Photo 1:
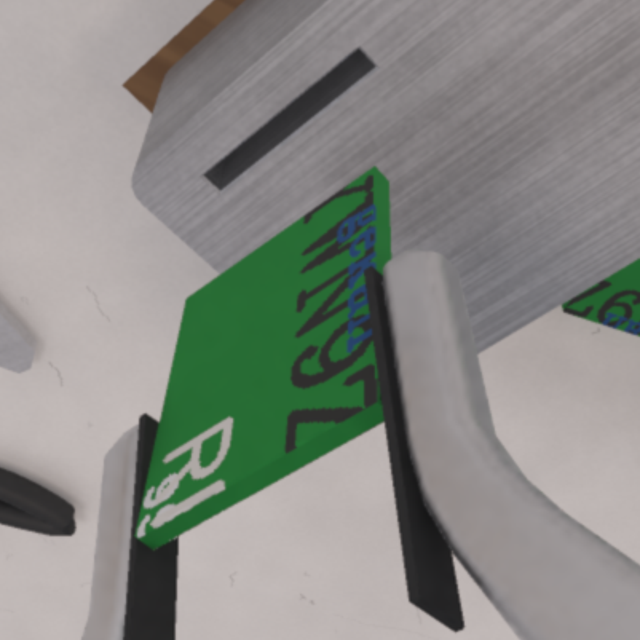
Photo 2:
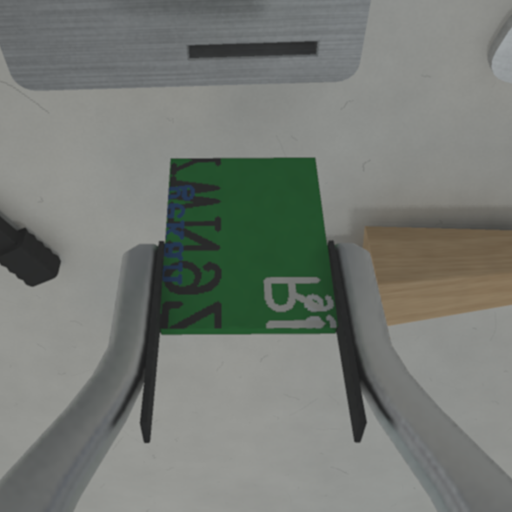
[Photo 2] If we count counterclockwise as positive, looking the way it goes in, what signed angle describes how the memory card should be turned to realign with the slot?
2°
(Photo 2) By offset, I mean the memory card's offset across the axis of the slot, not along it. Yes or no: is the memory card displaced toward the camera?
No
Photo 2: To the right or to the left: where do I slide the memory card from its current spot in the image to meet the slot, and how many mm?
To the right, 2.7 mm
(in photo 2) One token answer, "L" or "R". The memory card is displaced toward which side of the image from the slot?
L
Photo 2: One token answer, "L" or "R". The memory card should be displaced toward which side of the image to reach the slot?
R
